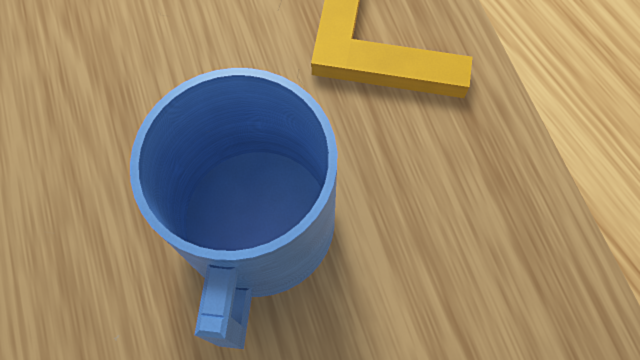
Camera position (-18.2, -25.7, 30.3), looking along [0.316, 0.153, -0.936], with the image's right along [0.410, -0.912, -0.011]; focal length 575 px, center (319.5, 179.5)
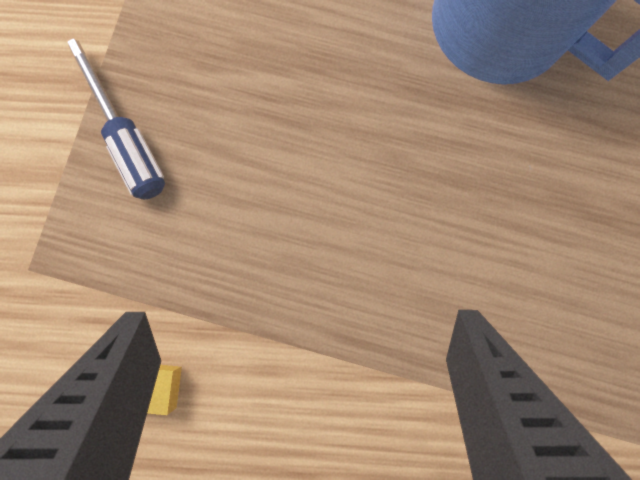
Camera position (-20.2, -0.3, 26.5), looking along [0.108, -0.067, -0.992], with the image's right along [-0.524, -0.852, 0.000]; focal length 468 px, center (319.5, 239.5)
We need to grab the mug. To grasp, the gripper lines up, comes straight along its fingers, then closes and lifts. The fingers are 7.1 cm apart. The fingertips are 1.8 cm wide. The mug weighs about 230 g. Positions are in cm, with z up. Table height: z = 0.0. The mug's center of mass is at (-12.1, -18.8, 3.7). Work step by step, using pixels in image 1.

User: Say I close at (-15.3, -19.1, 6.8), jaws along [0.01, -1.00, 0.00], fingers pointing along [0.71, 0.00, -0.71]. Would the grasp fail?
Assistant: Open fingertips: (136, 224) and (287, 291)
Their height above the table: 6.8 cm
Way in: clear.
The fingers overlap it by 2.0 cm from their tips.
Width at the pads: 5.1 cm
Once gripped, the pads press on it head-on.
Weight: about 230 g
Center of mass: (247, 209)
The pads can hold that.
Answer: No.
